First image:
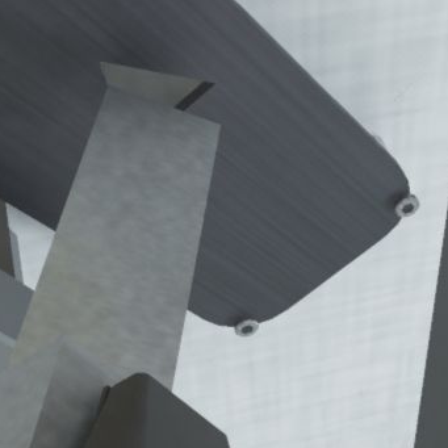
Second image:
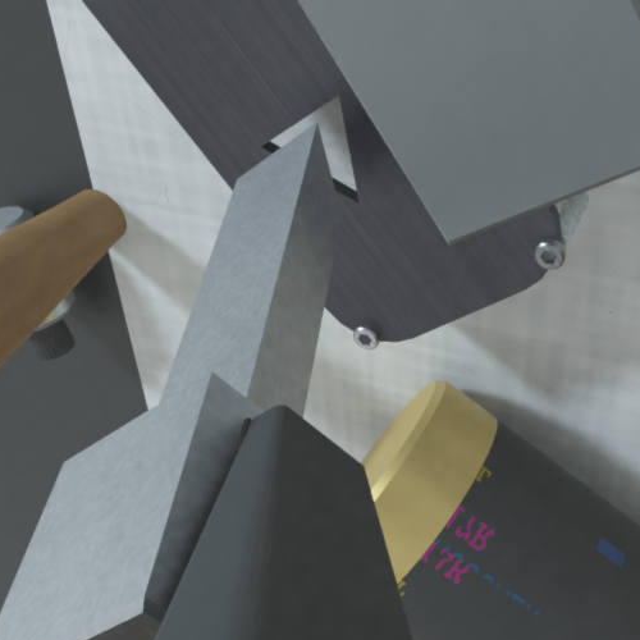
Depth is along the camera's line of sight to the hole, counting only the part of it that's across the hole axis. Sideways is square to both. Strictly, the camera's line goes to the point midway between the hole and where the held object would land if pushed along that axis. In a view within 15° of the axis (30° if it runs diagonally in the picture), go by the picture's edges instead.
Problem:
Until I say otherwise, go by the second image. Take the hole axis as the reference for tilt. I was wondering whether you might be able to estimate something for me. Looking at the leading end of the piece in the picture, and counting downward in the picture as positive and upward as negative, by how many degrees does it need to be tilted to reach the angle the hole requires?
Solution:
+17°
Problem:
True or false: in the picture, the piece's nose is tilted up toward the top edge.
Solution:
True
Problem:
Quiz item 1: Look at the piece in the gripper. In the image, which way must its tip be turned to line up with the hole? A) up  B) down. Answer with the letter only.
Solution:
B
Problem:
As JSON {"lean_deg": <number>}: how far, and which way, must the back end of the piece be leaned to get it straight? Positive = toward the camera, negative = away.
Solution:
{"lean_deg": -9}
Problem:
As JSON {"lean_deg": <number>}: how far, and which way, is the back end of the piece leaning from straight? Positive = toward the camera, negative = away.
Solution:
{"lean_deg": 9}
